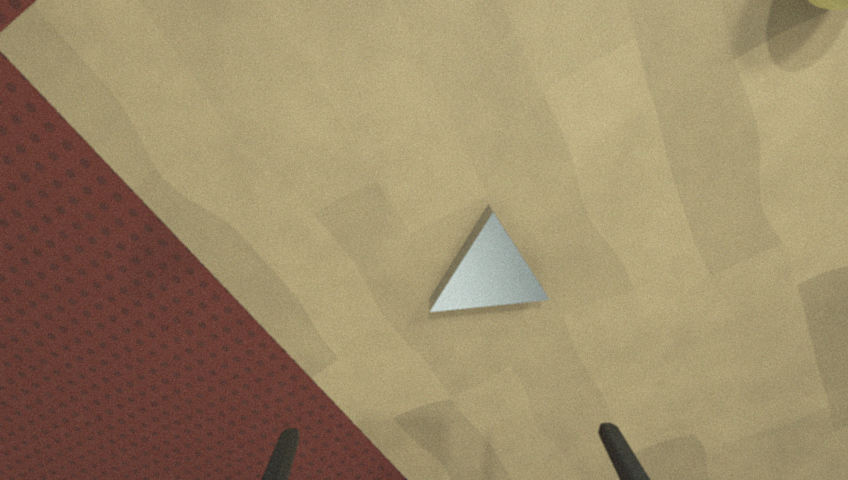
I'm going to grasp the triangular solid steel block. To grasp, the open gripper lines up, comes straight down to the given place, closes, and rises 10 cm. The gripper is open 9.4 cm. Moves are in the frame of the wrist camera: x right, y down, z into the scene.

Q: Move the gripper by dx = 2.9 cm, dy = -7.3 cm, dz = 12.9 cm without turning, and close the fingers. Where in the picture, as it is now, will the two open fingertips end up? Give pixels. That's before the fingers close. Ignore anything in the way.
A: (407, 220) and (555, 219)

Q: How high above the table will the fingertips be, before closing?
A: 0.8 cm

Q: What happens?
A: It slips out of the fingers as they lift.

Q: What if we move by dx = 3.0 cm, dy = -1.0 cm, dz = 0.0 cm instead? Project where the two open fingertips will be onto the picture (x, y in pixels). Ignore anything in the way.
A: (394, 400) and (692, 395)

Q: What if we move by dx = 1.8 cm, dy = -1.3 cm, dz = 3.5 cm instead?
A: (371, 359) and (606, 355)
